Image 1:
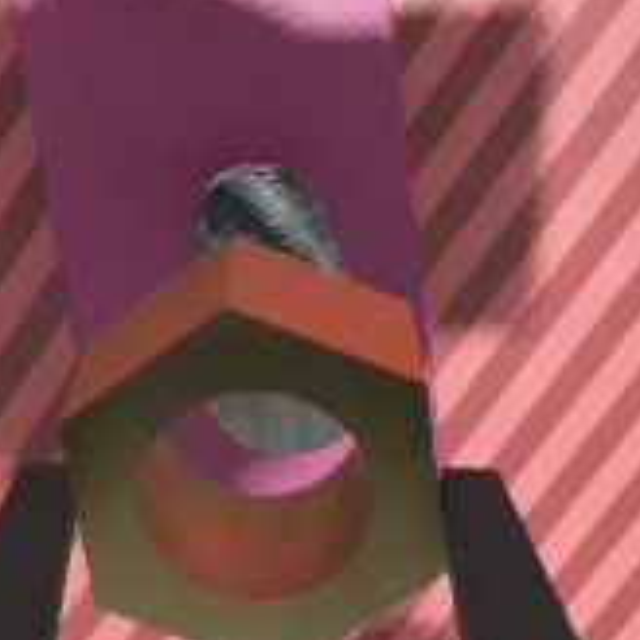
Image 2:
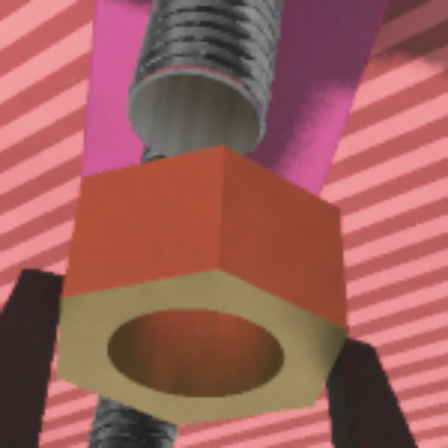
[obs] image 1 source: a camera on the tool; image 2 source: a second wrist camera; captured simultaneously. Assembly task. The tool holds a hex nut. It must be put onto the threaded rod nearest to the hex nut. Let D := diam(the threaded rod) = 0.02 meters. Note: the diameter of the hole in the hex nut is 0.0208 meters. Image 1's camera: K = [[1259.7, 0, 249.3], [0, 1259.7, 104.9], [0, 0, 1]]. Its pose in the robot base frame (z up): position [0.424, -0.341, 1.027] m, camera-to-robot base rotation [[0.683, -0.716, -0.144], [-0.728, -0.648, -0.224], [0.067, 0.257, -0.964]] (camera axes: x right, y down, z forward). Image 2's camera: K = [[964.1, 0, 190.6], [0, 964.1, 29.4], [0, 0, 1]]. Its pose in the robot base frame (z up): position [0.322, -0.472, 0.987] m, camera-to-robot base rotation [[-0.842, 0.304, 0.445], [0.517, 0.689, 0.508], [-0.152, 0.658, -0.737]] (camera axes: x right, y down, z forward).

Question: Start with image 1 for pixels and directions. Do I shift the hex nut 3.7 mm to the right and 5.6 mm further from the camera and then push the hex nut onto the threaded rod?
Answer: No. Tilt the hex nut's back end 6° to the right, pivoting on its leading end. Then make that move, and guide it straight on.
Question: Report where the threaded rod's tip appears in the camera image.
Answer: (291, 382)
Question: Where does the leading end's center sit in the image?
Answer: (260, 404)
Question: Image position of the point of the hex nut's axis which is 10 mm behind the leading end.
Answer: (257, 456)
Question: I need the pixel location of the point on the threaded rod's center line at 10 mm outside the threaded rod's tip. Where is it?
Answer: (300, 426)
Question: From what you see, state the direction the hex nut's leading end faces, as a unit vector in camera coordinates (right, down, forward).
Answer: [0.03, -0.26, 0.97]
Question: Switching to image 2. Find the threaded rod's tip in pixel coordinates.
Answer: (194, 121)
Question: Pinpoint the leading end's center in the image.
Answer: (202, 233)
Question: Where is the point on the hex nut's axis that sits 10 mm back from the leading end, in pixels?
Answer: (198, 302)
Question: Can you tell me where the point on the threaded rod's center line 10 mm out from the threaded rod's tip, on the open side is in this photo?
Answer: (182, 178)
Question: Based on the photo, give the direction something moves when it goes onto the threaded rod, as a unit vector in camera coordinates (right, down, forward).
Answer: [0.15, -0.66, 0.74]
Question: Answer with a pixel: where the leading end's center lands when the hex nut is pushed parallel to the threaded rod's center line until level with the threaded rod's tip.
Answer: (216, 153)
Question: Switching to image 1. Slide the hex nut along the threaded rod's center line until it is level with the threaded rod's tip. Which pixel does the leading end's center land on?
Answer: (251, 343)
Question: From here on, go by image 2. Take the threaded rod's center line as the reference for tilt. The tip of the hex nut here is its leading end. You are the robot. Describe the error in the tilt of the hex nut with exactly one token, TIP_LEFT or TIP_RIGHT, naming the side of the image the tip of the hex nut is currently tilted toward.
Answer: TIP_LEFT
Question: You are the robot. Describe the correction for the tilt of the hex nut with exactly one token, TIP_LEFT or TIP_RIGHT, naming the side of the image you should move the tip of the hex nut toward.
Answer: TIP_RIGHT
